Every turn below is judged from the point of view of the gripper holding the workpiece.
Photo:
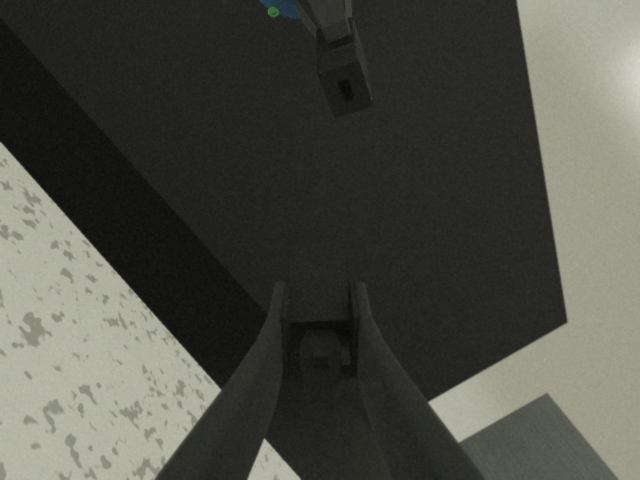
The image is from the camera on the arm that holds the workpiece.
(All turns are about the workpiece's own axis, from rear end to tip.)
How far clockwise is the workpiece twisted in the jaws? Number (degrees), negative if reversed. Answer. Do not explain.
-2
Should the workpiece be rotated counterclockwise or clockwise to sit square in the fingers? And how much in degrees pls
2° clockwise
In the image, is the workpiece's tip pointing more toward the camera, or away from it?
Away
